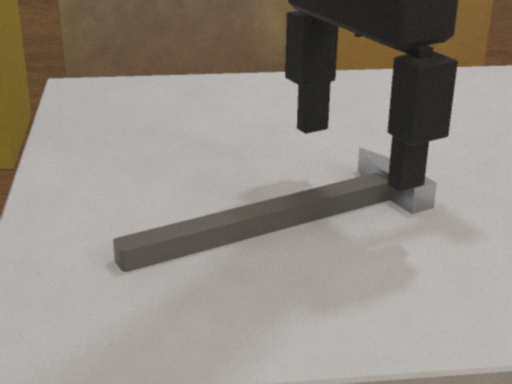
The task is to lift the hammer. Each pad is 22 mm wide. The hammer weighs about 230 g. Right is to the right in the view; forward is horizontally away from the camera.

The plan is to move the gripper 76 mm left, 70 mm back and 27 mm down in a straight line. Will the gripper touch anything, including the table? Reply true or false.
false
